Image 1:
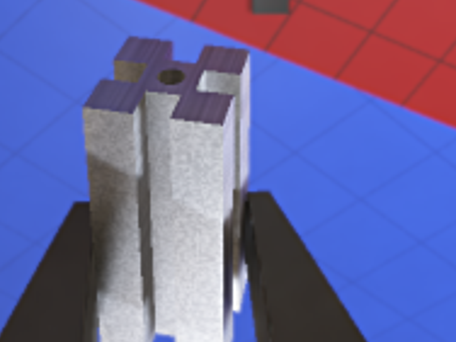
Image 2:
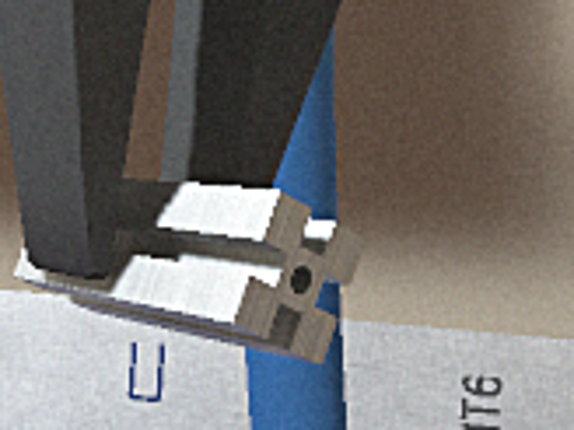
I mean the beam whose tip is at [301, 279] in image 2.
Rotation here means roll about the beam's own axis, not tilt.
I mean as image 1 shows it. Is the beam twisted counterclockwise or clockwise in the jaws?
Clockwise
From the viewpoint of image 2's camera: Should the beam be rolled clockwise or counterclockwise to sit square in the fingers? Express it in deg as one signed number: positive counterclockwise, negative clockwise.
17
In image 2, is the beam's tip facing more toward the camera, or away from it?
Toward
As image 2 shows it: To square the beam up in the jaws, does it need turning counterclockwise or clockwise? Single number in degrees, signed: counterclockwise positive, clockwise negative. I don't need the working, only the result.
17
